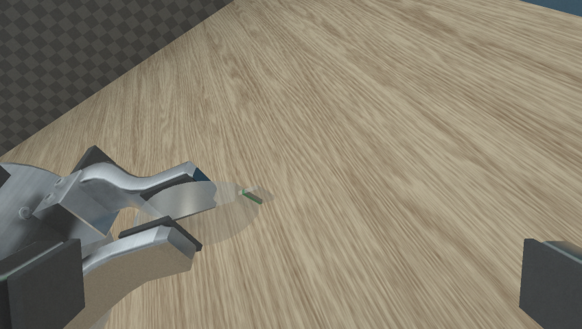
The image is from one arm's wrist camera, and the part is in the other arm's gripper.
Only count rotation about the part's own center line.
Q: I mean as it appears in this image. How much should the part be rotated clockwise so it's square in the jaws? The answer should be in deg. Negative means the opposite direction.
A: +18

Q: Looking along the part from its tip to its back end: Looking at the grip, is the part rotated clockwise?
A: no

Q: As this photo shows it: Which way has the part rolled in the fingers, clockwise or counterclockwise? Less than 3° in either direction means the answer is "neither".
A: counterclockwise

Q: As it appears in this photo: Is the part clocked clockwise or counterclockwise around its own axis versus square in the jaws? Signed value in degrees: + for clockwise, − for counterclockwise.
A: -18
